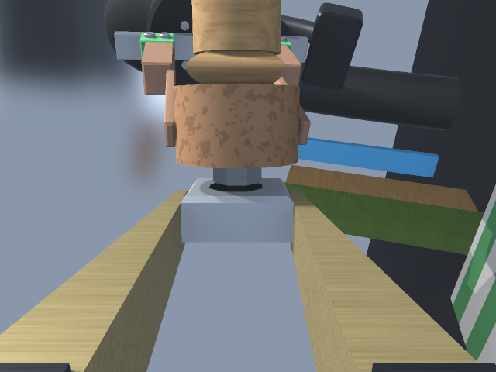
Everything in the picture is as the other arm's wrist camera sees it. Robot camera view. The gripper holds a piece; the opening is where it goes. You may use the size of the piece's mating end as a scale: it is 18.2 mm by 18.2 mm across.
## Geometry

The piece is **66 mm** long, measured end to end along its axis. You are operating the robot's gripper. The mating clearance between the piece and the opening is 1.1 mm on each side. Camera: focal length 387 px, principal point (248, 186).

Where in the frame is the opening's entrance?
(236, 186)
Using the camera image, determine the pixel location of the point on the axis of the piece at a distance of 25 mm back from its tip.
(237, 115)
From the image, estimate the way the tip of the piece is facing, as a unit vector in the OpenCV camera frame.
[0.00, 0.98, 0.20]
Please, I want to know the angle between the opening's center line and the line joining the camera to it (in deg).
78
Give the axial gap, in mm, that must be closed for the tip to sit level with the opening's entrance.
2 mm
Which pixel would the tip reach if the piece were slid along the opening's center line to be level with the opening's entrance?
(237, 185)
